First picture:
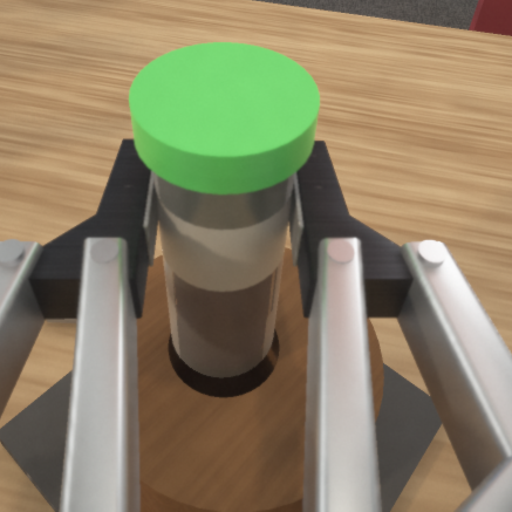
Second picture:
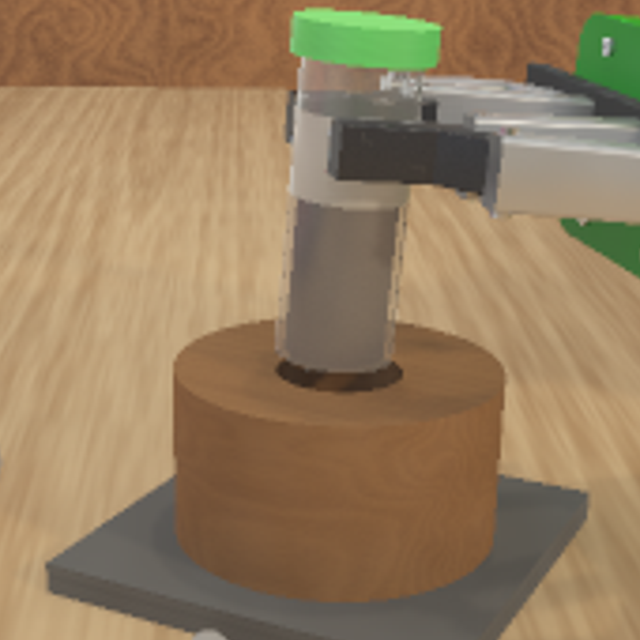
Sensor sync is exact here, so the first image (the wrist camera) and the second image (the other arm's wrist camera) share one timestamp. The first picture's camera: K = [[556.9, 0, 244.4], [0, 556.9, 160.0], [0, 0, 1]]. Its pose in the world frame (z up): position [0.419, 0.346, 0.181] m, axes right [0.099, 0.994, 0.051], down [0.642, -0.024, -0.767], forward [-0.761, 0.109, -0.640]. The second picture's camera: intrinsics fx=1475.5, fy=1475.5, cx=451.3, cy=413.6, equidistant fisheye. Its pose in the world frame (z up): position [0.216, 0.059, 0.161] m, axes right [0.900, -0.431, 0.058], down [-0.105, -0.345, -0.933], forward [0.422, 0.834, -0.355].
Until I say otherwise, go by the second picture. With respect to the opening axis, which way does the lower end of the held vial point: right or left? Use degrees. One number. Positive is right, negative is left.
-3
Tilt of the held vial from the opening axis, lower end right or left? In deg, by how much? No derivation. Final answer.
Left, 3°
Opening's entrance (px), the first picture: (224, 344)
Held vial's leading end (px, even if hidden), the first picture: (222, 330)
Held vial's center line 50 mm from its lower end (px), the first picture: (223, 200)
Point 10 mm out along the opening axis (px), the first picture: (225, 322)
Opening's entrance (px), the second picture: (339, 370)
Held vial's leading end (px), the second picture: (333, 356)
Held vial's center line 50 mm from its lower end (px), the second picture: (354, 141)
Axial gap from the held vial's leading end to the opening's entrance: 3.7 mm
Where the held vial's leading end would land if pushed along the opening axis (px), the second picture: (332, 371)
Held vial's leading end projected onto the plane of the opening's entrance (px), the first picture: (222, 338)
